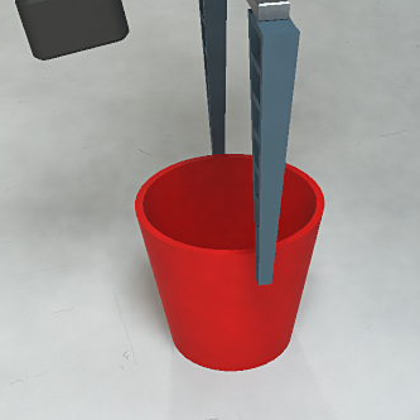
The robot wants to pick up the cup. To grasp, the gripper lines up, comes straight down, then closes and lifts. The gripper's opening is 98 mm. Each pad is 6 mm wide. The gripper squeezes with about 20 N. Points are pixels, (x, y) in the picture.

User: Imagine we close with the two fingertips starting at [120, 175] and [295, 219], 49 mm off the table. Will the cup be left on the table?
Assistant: Yes.
